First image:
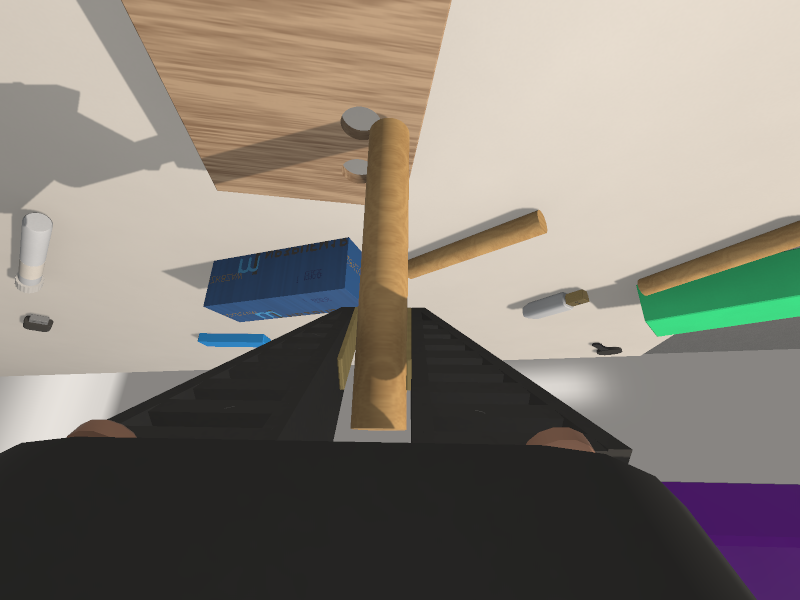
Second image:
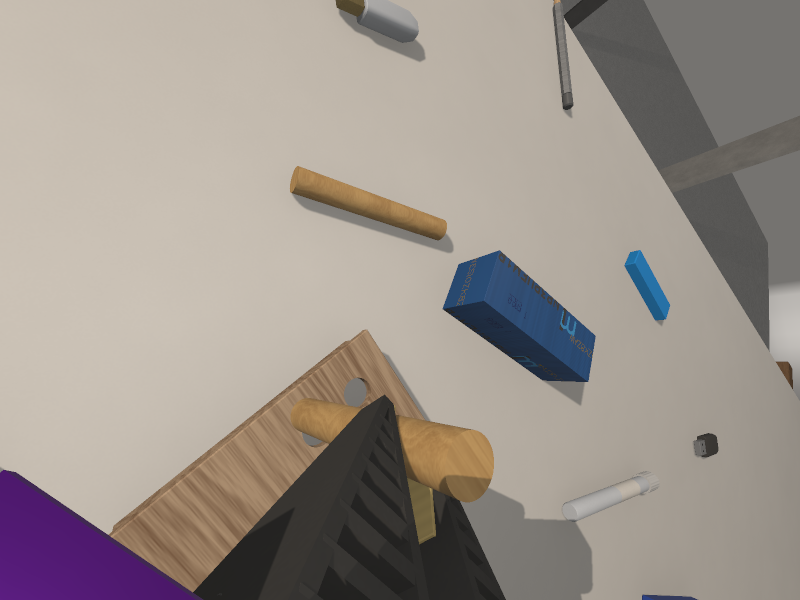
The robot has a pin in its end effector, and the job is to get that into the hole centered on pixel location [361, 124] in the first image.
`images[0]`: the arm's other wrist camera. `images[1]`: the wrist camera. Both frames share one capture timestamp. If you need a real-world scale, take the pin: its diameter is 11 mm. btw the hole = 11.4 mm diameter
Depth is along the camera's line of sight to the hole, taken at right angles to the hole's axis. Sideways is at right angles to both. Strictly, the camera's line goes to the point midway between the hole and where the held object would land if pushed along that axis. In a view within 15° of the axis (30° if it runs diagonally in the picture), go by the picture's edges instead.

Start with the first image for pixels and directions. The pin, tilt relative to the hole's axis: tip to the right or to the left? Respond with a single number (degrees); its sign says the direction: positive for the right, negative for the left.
0
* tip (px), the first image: (389, 134)
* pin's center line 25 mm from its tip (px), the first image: (386, 210)
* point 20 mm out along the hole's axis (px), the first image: (356, 182)
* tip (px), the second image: (306, 414)
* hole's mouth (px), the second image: (318, 429)
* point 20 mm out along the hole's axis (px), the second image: (342, 439)
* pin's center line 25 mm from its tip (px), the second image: (338, 424)
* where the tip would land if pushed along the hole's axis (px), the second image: (303, 413)
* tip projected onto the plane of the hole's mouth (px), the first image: (389, 125)

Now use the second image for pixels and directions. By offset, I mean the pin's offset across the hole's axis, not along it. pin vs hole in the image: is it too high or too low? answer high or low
high

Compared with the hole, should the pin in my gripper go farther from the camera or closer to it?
It should go farther from the camera.

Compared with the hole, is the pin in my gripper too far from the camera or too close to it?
It's too close to the camera.
